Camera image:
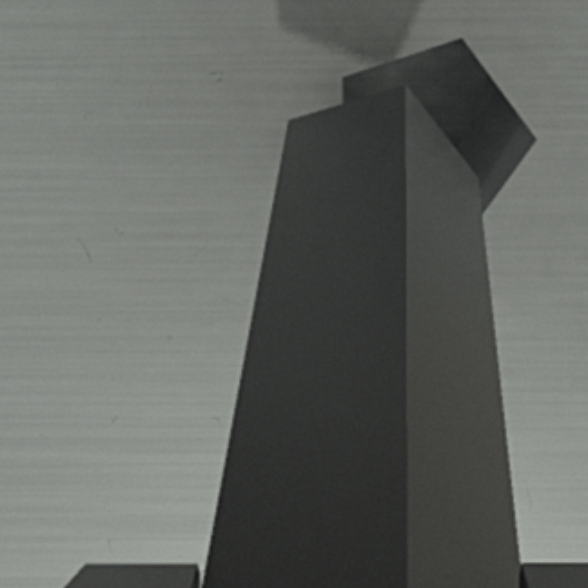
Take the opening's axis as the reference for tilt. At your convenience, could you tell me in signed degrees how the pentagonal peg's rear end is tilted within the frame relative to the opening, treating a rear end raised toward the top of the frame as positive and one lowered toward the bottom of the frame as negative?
-13°
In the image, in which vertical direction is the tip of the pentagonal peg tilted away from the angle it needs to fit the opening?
Up
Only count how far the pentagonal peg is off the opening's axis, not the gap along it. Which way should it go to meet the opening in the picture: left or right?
Right
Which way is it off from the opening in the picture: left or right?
Left
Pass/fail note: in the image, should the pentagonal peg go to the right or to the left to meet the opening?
To the right
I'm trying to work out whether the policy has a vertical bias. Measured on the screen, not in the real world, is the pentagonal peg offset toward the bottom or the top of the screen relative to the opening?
Bottom
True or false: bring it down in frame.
False
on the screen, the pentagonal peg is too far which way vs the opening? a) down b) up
a
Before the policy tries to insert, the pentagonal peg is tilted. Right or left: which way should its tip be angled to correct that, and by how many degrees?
Left, 2 degrees
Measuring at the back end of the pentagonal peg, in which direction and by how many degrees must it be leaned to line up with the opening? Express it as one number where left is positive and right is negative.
-2°
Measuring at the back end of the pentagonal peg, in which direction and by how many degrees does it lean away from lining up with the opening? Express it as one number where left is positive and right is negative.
+2°
